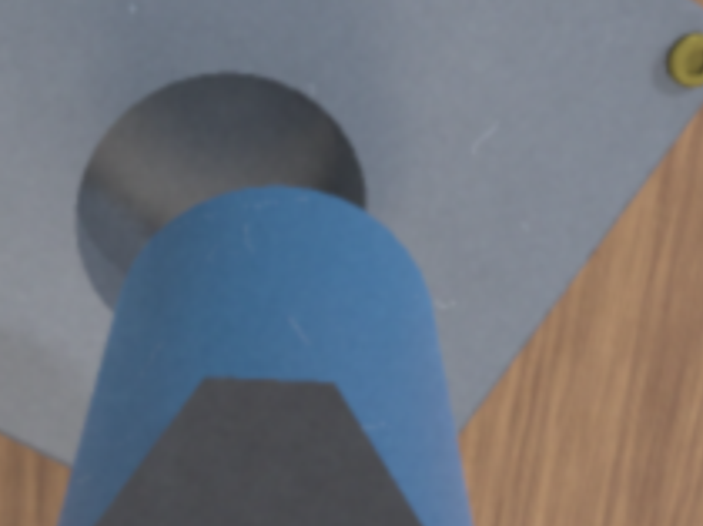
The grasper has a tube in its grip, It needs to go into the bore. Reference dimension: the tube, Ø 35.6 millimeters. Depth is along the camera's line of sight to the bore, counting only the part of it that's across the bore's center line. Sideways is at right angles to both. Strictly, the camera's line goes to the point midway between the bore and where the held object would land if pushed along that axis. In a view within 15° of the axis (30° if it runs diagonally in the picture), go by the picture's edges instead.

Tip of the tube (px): (272, 340)
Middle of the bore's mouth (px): (221, 219)
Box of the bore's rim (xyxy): [76, 73, 367, 354]
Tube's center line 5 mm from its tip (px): (271, 359)
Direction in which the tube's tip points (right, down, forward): [0.10, -0.47, 0.88]
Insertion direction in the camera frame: [-0.06, -0.45, 0.89]
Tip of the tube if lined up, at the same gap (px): (250, 297)
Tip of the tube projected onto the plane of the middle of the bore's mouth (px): (242, 258)

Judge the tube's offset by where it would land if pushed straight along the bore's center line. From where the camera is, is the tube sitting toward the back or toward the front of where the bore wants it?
back

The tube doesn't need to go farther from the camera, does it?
No, it doesn't.

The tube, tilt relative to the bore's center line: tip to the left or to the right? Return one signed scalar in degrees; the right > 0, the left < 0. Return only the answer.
9

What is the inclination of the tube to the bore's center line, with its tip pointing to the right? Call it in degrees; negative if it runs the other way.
9
